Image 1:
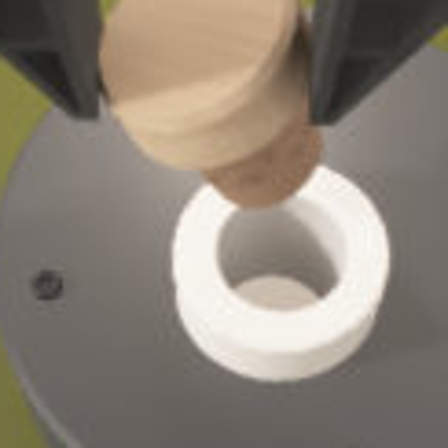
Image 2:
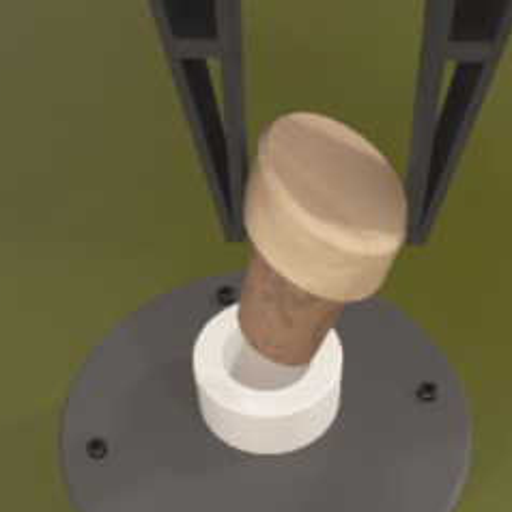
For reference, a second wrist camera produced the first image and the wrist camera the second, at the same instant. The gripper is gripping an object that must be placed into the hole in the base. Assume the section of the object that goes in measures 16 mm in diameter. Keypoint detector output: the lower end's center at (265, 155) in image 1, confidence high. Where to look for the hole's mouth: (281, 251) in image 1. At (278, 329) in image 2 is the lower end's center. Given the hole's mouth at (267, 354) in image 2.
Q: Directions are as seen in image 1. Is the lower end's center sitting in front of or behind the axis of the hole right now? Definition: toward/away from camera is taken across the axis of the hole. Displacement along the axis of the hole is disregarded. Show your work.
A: Image 1: lower end at (265, 155), hole at (281, 251)
Image 2: lower end at (278, 329), hole at (267, 354)
Let g be the gap along the axis, d the offset away from image 1's camera, and s the offset to the right in image 1
s ≈ -3.1 mm
In image 1 it looks 11.0 mm out along the axis: 0.48 g + 0.88 d + 0.02 s = 11.0
In image 2 it looks 3.3 mm out along the axis: 0.75 g - 0.66 d + 0.1 s = 3.3
Solving: g = 10.7 mm, d = 6.7 mm
Final answer: Behind
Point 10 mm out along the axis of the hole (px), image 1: (286, 210)
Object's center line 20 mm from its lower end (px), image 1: (203, 53)
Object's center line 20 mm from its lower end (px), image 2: (328, 206)
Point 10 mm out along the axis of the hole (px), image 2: (264, 301)
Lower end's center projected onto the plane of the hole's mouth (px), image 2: (280, 384)
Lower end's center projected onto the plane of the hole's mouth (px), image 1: (261, 203)
